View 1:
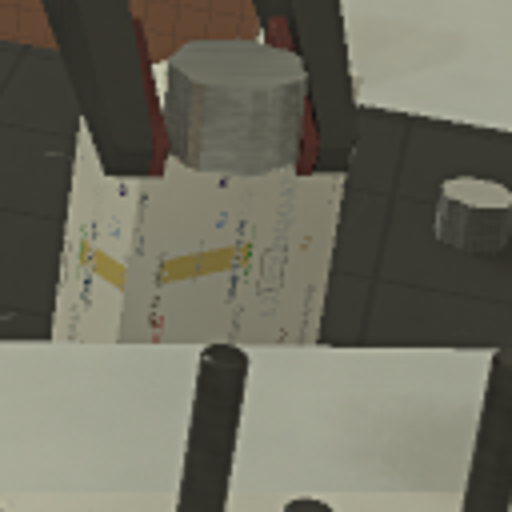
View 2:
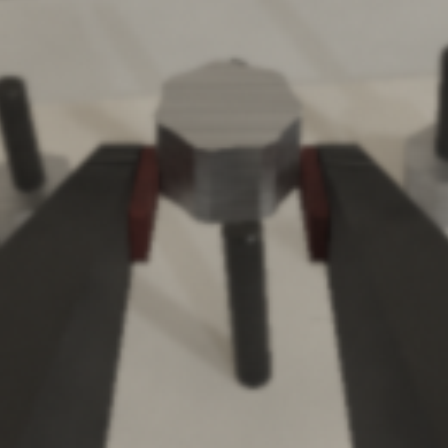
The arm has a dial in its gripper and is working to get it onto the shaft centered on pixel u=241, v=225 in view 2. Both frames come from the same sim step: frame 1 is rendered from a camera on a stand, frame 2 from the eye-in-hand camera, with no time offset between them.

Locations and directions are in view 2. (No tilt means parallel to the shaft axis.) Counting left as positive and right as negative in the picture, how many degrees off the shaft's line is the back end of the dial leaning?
-4°
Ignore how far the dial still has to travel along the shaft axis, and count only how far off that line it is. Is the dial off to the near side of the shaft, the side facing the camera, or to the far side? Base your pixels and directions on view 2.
near
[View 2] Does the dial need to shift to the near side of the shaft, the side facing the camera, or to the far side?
far
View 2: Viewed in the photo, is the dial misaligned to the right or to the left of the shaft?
Left
